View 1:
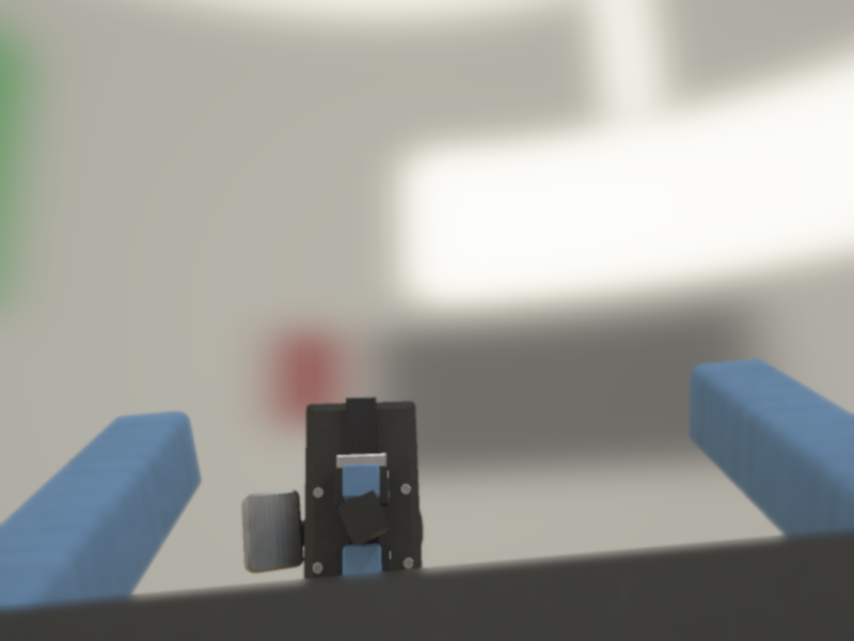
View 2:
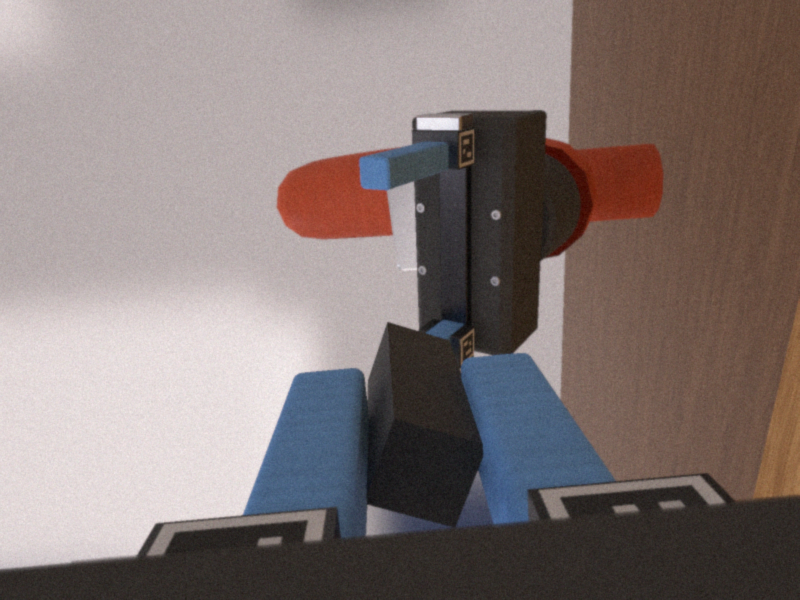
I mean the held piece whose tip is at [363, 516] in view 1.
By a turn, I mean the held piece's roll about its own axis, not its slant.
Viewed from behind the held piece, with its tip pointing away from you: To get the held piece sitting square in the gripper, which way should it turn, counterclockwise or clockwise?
counterclockwise

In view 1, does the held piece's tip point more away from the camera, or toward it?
toward

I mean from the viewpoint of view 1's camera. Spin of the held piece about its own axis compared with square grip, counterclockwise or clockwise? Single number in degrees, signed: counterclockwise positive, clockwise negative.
+23

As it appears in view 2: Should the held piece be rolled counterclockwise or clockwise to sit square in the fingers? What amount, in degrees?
23° counterclockwise

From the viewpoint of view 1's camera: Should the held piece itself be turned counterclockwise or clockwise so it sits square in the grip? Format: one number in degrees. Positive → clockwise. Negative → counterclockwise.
+23
